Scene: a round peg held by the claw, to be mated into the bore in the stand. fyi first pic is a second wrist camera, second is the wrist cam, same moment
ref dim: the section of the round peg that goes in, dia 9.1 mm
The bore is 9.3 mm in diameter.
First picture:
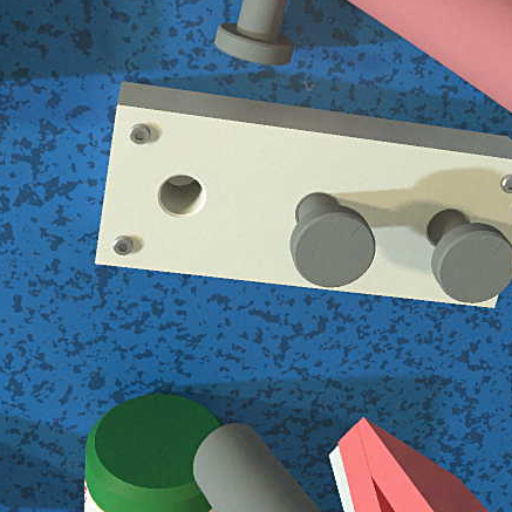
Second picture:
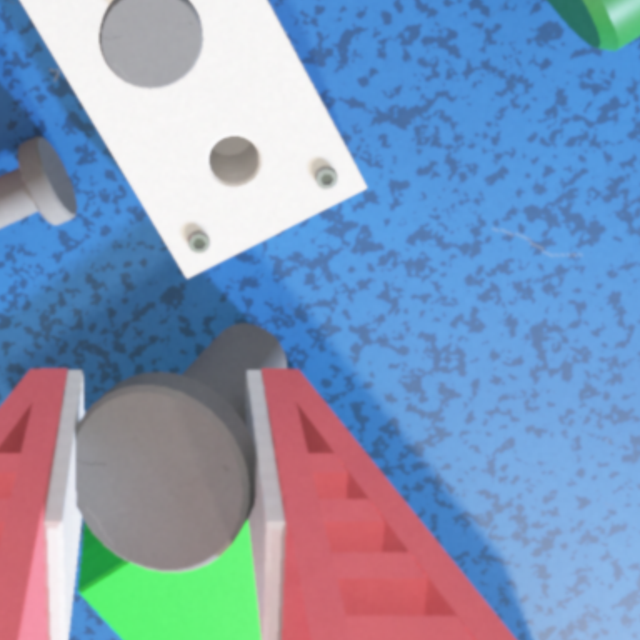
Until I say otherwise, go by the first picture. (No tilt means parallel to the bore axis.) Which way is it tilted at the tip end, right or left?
left

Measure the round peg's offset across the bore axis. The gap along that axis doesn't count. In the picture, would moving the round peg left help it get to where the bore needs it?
Yes

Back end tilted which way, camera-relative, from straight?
Toward the camera.
